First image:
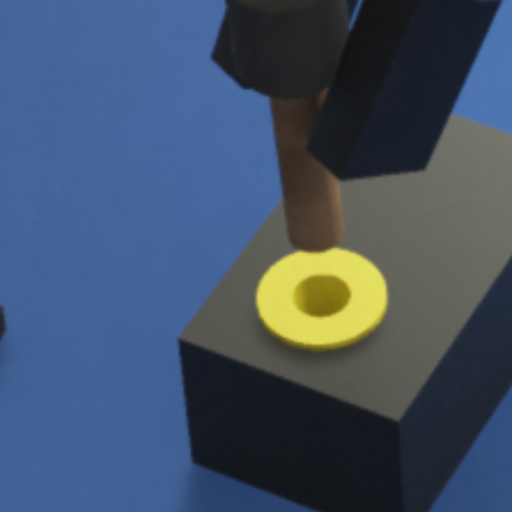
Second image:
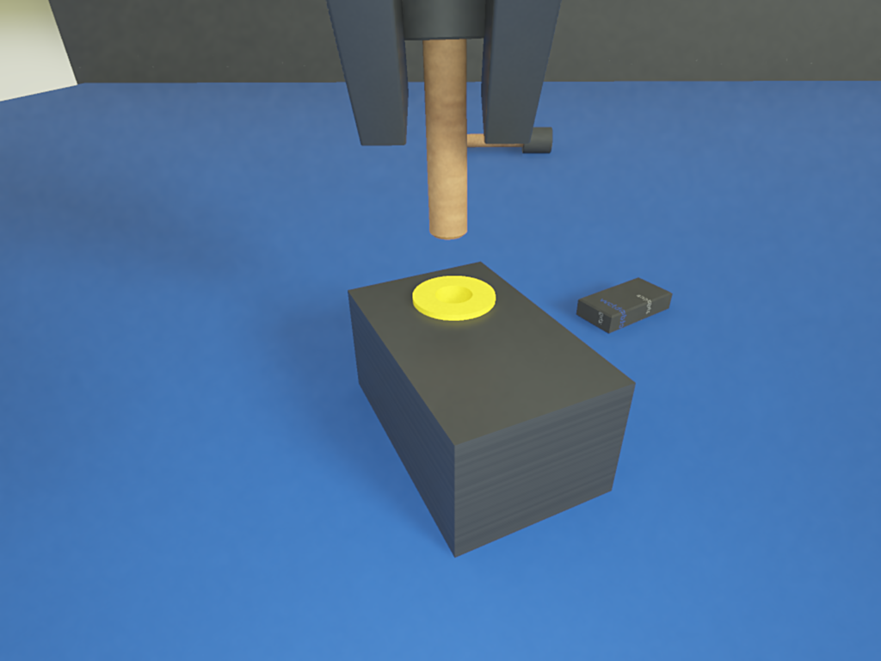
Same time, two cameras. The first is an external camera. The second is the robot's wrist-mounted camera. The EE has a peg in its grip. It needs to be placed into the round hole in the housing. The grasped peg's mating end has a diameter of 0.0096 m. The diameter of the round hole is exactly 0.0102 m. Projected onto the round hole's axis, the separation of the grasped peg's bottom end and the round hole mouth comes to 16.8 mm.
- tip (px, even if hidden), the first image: (316, 235)
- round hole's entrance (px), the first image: (321, 295)
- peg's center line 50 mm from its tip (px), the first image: (289, 31)
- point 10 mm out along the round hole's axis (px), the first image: (318, 256)
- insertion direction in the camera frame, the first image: [0.02, 0.72, 0.70]
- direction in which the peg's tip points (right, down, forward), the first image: [0.05, 0.69, 0.72]
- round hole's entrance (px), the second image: (453, 294)
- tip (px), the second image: (448, 234)
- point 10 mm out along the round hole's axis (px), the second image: (453, 260)
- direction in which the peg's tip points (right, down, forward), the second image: [0.03, 0.87, 0.49]
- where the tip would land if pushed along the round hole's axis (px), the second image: (448, 292)
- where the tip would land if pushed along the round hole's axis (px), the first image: (321, 302)

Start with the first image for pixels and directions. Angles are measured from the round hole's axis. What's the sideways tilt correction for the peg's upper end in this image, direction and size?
Right, 2.1°

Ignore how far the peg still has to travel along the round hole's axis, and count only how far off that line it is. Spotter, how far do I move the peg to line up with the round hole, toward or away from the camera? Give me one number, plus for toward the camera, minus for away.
-1.7 mm

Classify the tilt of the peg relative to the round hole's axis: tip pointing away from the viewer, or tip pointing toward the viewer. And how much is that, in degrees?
away, 2.1°

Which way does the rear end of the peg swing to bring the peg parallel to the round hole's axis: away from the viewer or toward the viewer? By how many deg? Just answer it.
away, 2.1°

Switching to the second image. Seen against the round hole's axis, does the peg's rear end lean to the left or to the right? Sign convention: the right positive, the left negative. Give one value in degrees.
-0.7

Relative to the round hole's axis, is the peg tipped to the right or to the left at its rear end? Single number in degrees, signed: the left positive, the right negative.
0.7

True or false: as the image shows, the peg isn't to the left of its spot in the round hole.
False

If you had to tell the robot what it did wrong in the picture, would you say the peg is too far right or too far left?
I'd say it's too far left.
